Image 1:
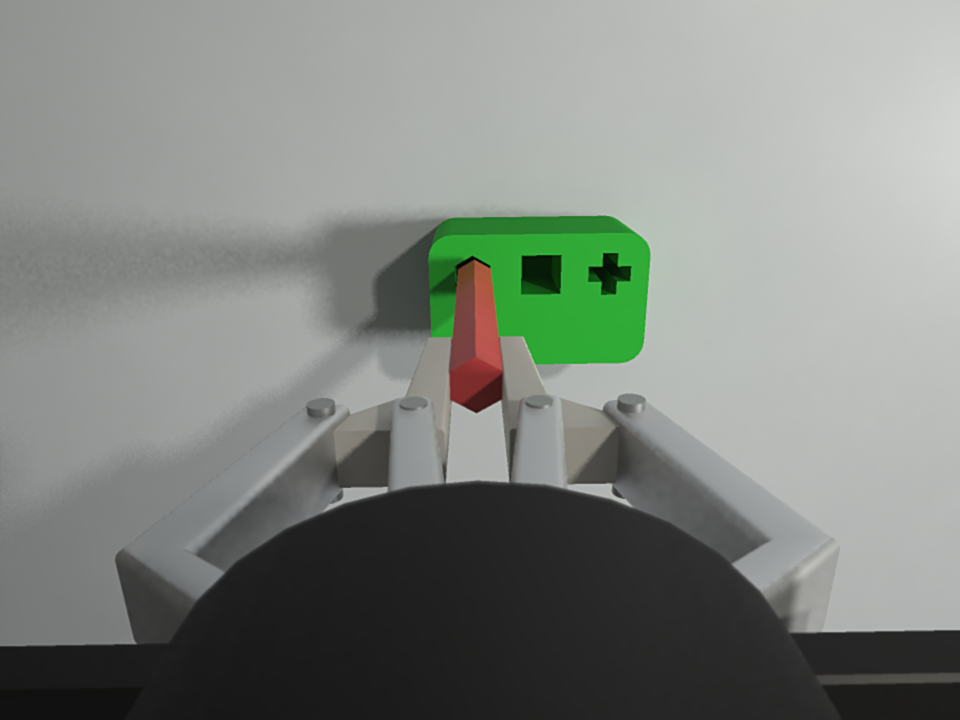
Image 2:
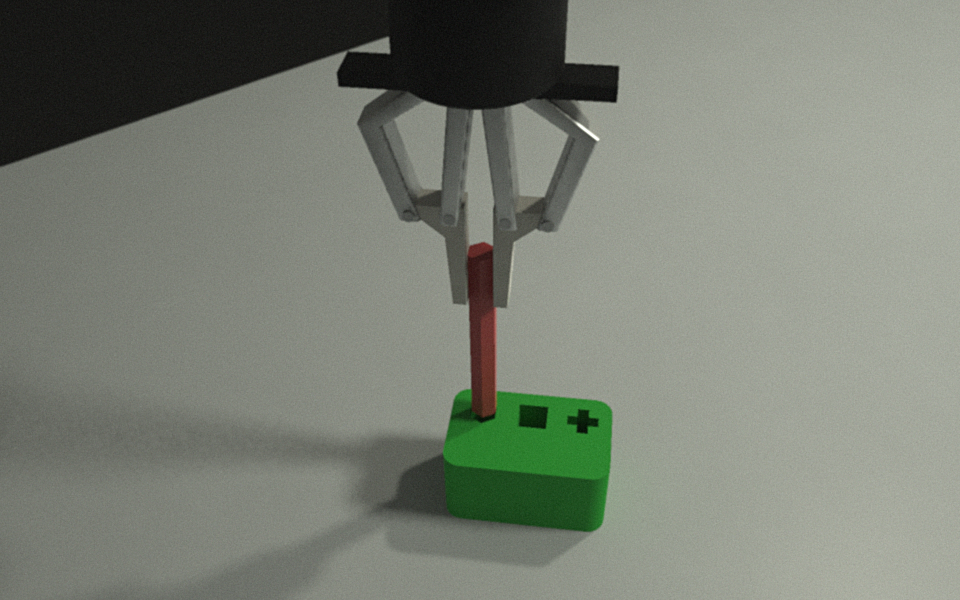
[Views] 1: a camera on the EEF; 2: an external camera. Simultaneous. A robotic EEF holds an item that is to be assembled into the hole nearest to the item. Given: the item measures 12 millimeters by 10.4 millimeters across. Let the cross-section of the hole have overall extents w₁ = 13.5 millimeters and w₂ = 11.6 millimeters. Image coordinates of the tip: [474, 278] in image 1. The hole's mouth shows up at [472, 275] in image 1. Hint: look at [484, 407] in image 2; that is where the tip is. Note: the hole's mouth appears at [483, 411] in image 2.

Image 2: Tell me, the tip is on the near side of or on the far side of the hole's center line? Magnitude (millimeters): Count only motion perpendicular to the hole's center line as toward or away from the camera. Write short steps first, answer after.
Image 2: tip at [484, 407], hole at [483, 411]
Image 1: tip at [474, 278], hole at [472, 275]
Let g be the gap along the axis, d the offset away from image 2's camera, and s the offset to the right in image 2
s ≈ 0.6 mm
In image 2 it looks 2.1 mm out along the axis: 0.66 g + 0.76 d = 2.1
In image 1 it looks 0.8 mm out along the axis: 0.23 g - 0.96 d - 0.15 s = 0.8
Solving: g = 3.3 mm, d = -0.1 mm
Answer: 0.1 mm to the near side

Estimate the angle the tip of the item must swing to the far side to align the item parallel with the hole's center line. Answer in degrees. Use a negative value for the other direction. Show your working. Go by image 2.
Tip at [484, 407]
50 mm back along its center line: [483, 326]
If it were straight, that would be at [483, 326]
The difference has a component of 0.3 px to the near side
At about 1.68 px/mm, that's 0.3 / 1.68 = 0.2 mm
Its rear end leans asin(0.2 / 50) = 0° that way
Answer: 0

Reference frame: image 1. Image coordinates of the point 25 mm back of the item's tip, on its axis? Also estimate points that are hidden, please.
[474, 298]

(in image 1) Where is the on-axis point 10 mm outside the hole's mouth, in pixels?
[472, 283]

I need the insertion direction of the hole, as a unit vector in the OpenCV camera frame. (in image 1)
[-0.01, -0.35, 0.94]

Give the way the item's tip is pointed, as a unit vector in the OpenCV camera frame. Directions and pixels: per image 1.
[-0.01, -0.35, 0.94]

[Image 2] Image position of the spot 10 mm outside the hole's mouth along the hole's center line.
[482, 396]

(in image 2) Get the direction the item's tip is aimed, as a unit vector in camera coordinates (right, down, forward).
[0.01, 0.74, 0.67]

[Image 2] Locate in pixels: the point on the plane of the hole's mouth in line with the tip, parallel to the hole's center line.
[484, 412]

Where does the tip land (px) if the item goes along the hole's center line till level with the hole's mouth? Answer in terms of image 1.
[474, 275]
